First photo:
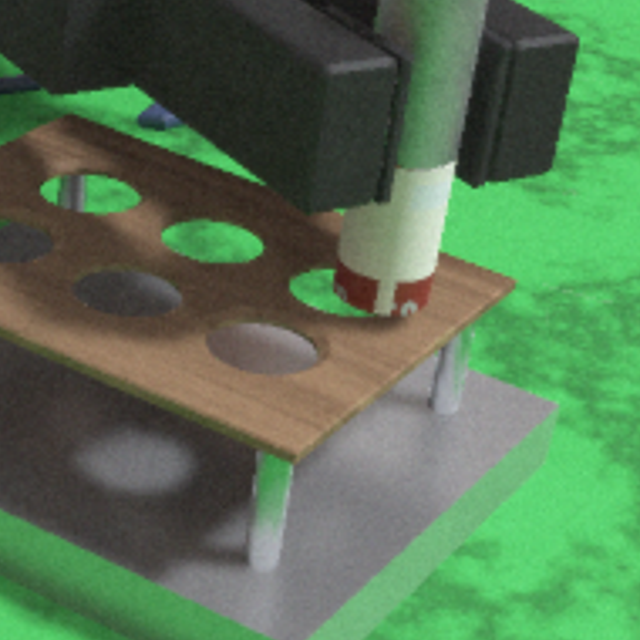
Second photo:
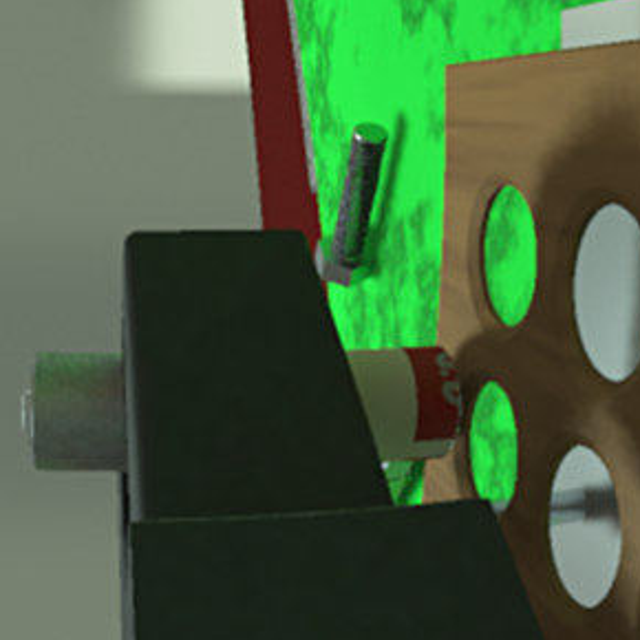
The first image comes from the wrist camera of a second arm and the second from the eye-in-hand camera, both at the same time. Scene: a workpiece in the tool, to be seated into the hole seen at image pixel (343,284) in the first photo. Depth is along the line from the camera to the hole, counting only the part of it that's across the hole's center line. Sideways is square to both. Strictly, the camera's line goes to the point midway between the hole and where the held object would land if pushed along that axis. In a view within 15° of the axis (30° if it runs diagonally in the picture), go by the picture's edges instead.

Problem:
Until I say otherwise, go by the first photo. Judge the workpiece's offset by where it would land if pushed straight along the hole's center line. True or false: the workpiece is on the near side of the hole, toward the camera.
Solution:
True
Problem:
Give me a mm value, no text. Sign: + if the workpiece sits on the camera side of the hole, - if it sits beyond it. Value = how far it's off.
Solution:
6.7
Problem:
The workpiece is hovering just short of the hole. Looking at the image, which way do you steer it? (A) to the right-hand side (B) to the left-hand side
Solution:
B
